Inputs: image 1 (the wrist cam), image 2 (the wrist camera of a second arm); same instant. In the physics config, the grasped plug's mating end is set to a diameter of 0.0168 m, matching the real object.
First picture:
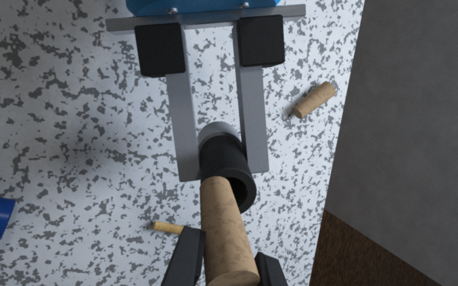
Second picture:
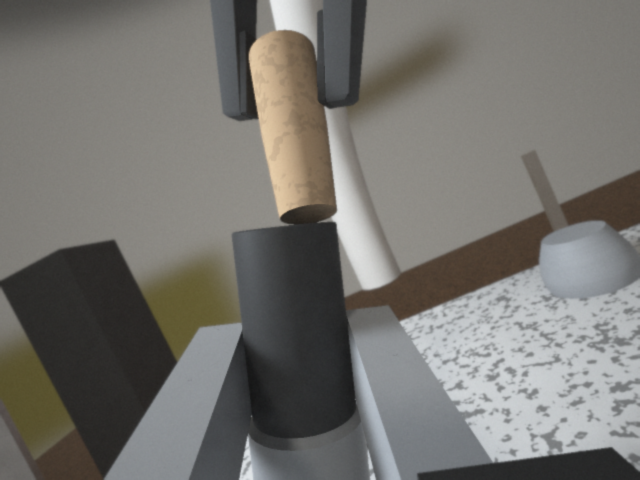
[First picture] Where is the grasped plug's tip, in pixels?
[214, 187]
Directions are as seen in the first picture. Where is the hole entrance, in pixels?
[229, 193]
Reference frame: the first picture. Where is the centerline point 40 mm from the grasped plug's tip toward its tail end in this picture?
[230, 271]
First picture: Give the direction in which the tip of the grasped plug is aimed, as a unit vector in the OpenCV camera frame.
[-0.17, -0.58, 0.79]
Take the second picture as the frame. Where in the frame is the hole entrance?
[284, 227]
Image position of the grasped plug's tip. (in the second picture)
[308, 215]
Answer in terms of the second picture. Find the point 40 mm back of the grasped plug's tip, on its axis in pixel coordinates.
[285, 73]
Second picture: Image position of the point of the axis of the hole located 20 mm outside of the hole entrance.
[275, 147]
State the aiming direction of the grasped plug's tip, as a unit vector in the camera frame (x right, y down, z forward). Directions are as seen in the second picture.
[0.16, 0.95, -0.25]
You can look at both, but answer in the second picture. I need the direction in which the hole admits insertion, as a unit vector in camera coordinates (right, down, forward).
[0.11, 0.99, 0.02]
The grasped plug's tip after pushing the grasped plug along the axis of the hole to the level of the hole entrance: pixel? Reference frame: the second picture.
[309, 223]
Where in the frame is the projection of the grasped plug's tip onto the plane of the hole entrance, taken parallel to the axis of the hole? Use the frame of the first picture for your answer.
[214, 185]
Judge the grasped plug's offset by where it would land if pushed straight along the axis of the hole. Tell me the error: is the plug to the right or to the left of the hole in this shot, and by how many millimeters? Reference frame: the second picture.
To the right, 6.2 millimeters
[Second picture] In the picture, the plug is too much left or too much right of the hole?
Too much right
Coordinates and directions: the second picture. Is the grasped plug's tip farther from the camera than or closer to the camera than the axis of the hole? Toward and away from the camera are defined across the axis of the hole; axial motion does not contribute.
closer
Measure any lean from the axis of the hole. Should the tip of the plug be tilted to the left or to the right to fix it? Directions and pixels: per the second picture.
The tip should be tilted to the left.
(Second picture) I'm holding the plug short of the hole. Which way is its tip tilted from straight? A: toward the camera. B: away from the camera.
A
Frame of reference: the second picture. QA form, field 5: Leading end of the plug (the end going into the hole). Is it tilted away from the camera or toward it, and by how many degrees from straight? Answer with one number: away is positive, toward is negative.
-16°
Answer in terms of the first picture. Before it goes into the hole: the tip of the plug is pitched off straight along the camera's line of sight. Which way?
Toward the lens
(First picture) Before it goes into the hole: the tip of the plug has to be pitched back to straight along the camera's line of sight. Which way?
Away from the lens
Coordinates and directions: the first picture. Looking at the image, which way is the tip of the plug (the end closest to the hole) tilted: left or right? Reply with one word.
left
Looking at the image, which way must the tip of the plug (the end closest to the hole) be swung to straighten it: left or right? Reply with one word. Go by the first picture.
right
